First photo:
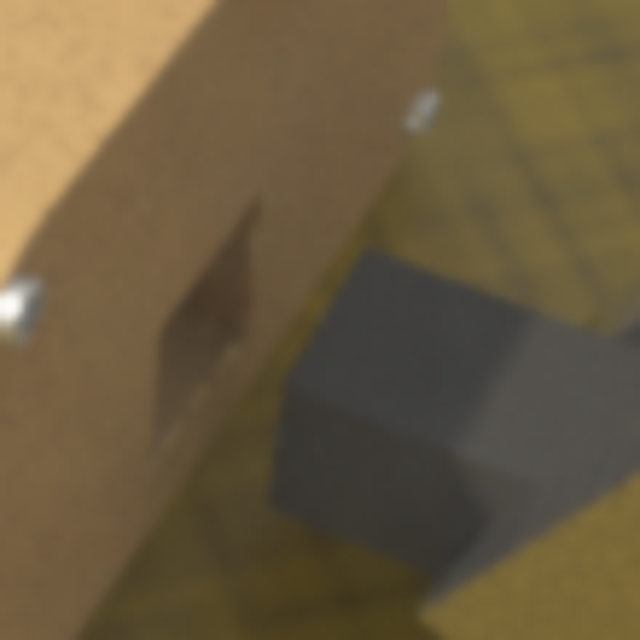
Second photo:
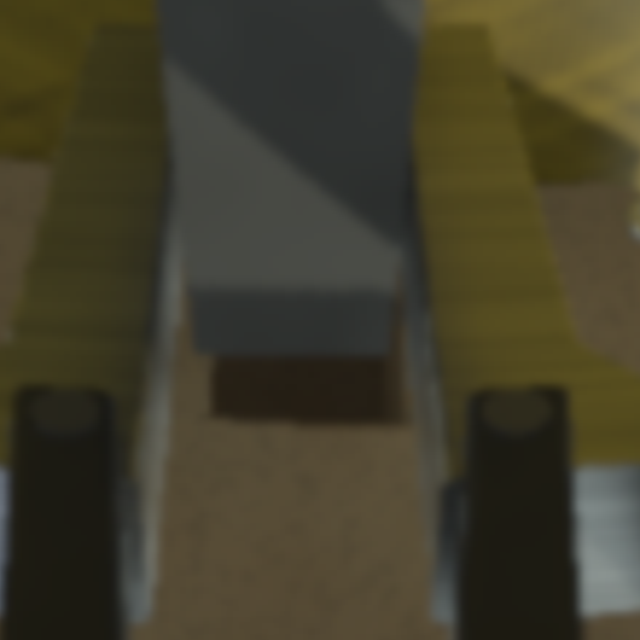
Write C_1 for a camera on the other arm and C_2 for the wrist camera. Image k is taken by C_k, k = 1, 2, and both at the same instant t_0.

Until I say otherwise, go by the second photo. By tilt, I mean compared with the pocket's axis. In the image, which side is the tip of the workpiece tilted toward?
Right
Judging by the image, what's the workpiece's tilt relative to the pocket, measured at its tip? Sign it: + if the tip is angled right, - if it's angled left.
2°
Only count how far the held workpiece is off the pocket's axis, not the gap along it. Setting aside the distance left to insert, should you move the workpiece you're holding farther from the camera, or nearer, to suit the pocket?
Nearer
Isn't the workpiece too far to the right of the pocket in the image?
No
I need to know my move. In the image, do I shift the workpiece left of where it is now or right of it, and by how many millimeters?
Right of it, 2.6 mm
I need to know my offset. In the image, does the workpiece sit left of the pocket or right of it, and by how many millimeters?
Left of it, 2.6 mm
